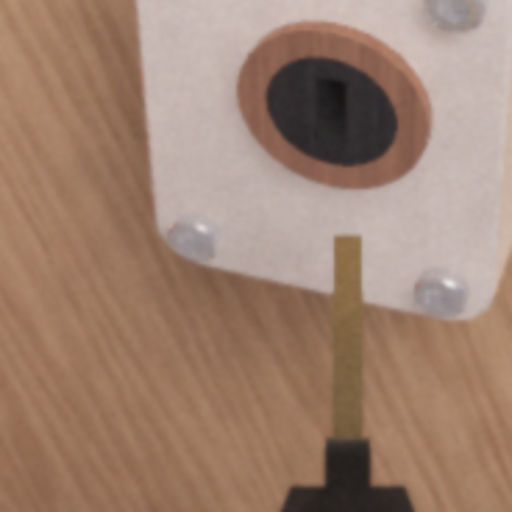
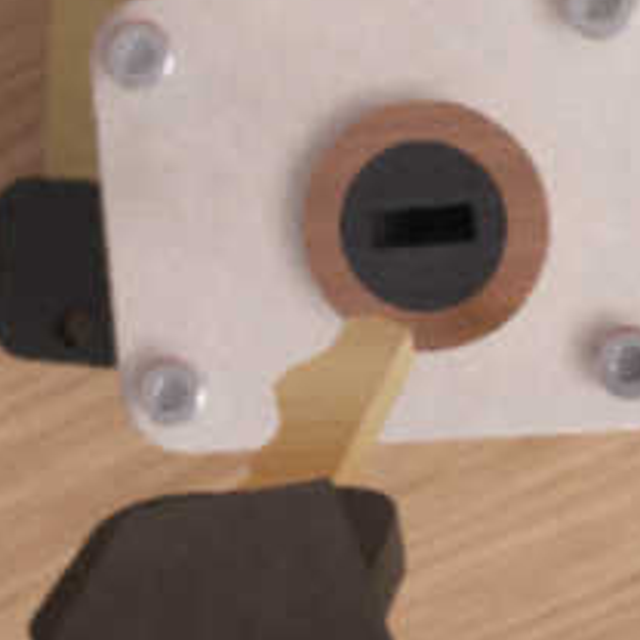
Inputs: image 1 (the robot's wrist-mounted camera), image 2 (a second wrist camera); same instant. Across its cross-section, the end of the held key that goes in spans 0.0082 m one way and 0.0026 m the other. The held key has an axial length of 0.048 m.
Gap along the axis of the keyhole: 17 mm
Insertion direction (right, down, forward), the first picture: [0.30, -0.61, 0.73]
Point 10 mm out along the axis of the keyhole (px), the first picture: (299, 174)
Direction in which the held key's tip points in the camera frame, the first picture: [0.00, -0.65, 0.76]
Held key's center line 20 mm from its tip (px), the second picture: (301, 451)
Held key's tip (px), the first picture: (347, 244)
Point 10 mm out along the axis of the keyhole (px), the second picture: (393, 232)

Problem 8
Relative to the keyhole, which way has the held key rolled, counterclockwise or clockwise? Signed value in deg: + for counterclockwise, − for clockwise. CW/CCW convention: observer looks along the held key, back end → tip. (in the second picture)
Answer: 0

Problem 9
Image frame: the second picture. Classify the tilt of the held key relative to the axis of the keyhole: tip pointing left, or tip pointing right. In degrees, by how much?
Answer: Left, 1°
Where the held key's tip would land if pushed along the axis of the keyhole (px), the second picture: (417, 314)
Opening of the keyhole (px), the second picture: (422, 226)
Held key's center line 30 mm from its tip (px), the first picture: (347, 498)
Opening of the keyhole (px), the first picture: (331, 112)

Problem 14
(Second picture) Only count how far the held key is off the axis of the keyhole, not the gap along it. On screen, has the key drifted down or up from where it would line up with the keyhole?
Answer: Down

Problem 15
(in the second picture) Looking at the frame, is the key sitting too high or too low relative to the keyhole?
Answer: Too low
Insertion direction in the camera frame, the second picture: [0.30, -0.07, 0.95]
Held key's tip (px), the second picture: (367, 333)

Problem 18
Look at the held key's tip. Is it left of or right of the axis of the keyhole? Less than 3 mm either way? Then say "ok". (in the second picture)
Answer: ok
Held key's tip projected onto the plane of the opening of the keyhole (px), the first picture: (397, 134)

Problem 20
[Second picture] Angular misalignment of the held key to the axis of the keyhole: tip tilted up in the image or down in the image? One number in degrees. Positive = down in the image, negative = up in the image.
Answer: -18

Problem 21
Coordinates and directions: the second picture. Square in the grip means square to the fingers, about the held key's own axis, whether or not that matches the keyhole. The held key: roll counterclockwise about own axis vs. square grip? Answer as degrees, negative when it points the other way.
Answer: 0

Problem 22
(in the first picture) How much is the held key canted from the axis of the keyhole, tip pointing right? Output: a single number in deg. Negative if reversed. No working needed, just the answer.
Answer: -17

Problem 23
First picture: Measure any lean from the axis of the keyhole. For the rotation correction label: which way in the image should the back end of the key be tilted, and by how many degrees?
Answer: Left, 17°
